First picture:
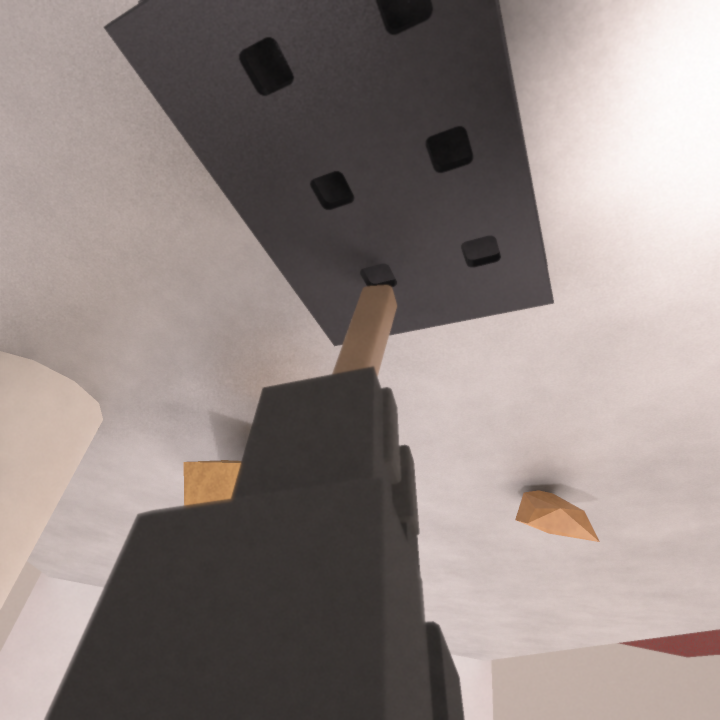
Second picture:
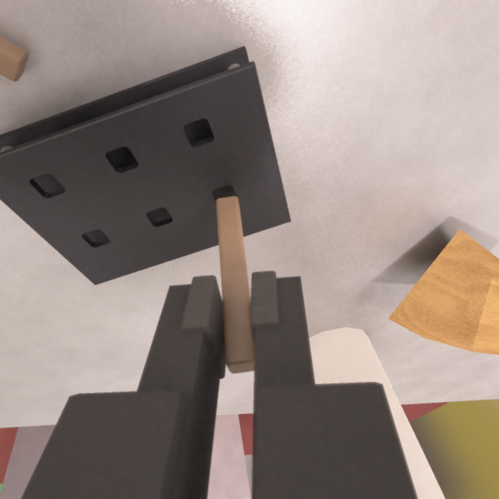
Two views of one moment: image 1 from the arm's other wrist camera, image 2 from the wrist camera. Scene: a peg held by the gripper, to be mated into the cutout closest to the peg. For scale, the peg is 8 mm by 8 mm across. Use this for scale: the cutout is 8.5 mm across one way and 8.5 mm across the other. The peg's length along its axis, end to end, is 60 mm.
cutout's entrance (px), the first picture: (378, 277)
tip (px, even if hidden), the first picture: (380, 296)
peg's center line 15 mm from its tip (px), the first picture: (367, 337)
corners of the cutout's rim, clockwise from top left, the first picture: (357, 269), (387, 262), (399, 285), (370, 292)
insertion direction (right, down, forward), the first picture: [0.13, -0.78, 0.61]
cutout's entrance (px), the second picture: (224, 195)
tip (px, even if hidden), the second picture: (228, 204)
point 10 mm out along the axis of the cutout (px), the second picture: (228, 212)
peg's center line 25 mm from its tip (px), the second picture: (233, 257)
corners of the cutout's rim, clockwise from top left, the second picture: (210, 190), (231, 183), (238, 200), (218, 206)
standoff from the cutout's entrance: 6.9 mm
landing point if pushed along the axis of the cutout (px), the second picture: (225, 193)
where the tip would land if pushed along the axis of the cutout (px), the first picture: (382, 278)
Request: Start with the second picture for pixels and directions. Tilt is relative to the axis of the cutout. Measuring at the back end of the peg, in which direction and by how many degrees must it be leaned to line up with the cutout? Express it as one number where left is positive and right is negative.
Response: -5°
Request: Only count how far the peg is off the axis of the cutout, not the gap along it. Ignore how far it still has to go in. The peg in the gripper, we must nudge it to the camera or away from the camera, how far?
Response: Away from the camera, 1.1 mm.
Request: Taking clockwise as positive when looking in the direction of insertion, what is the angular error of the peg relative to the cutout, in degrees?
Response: 8°
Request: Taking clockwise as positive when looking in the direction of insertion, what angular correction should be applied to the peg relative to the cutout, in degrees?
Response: -8°
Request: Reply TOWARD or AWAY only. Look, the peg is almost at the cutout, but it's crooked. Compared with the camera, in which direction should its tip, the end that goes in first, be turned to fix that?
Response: AWAY
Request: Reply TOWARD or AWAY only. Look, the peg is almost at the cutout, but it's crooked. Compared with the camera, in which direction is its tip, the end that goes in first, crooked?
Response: TOWARD
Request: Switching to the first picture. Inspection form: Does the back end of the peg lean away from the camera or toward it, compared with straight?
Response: The back end leans 3° toward the camera.
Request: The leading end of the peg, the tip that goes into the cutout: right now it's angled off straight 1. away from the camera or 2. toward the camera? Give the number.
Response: 1
